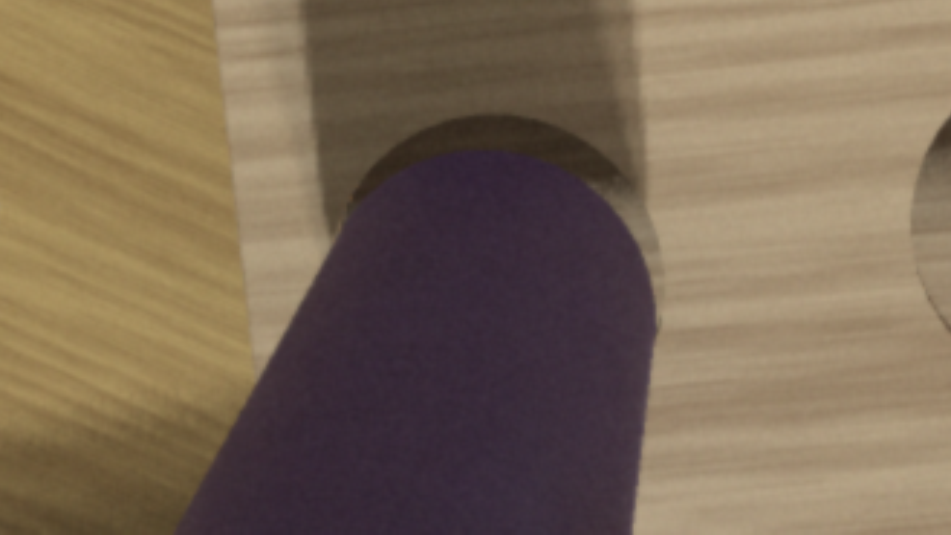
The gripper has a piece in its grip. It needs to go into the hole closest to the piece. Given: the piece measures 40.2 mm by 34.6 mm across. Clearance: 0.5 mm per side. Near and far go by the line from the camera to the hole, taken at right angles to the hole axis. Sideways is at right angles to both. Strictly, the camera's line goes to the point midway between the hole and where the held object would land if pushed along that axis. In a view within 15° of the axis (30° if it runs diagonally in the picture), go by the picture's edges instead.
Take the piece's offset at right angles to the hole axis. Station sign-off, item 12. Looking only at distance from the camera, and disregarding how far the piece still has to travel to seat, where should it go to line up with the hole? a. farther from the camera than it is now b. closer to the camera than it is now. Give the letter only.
b
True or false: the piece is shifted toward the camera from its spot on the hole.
False
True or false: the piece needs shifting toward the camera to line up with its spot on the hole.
True
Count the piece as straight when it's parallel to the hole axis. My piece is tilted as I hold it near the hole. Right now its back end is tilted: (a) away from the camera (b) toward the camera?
a
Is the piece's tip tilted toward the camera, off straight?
Yes.
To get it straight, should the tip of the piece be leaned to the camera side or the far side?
Lean it 4.5° to the far side.
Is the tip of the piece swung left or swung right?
It's swung left.
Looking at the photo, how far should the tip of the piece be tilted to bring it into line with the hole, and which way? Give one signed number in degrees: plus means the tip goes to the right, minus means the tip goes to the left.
2.1°
